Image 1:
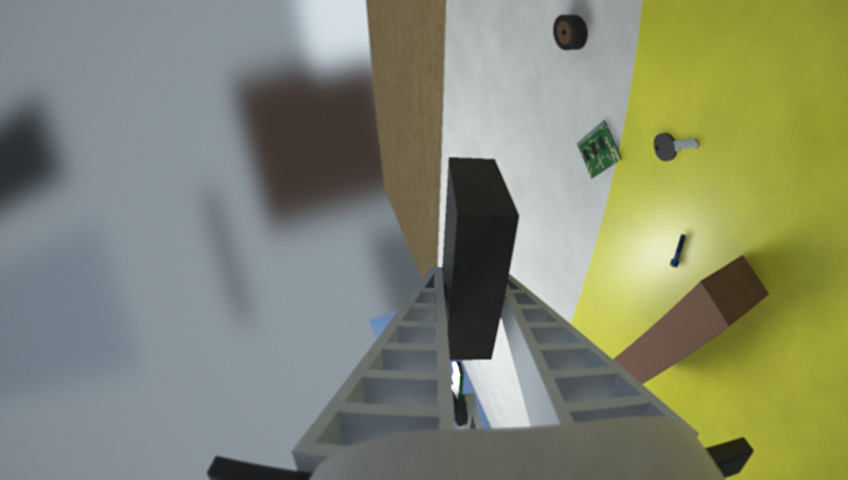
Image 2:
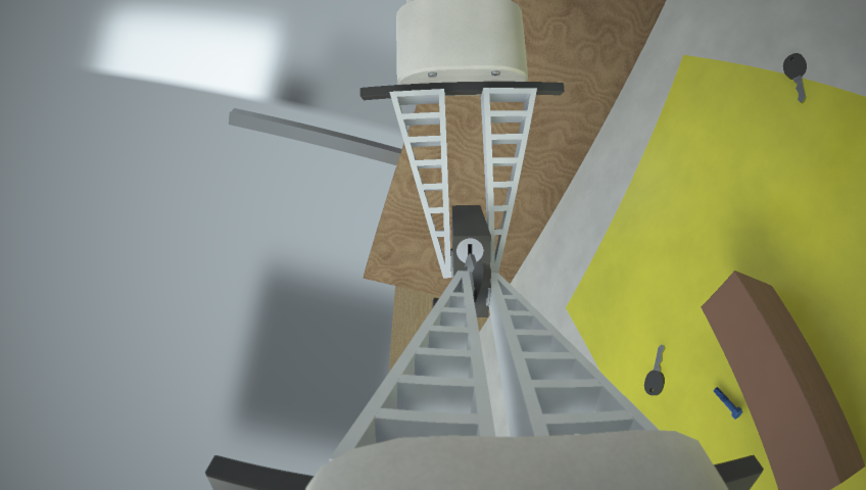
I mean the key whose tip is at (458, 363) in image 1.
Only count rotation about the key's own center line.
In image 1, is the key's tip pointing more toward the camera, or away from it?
toward
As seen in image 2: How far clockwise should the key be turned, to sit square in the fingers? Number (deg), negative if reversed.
-14
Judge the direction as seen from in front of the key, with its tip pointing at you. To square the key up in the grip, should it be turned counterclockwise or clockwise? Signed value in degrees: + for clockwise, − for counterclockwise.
14
